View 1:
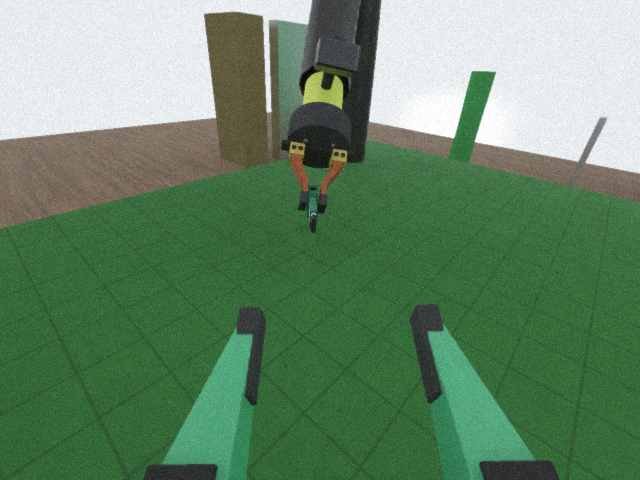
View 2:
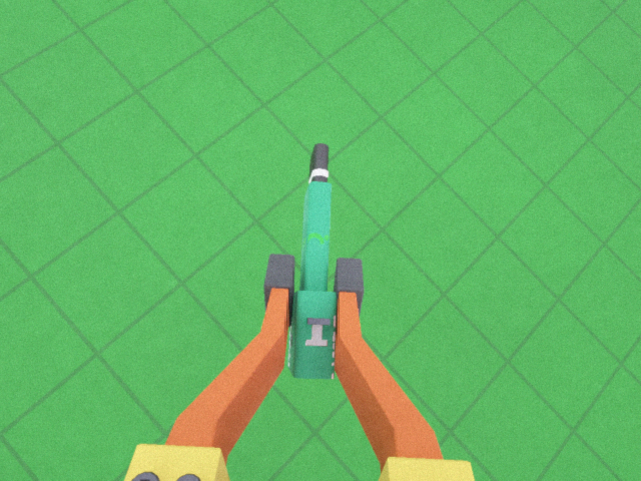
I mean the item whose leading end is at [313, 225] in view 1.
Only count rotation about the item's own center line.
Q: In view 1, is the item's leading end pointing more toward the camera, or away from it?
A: Toward
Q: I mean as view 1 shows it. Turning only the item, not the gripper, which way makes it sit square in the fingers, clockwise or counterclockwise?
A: Clockwise
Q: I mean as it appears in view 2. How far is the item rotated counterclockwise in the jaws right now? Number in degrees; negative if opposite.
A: -7
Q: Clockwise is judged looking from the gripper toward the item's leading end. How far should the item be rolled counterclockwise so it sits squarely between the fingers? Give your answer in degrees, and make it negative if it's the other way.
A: 7
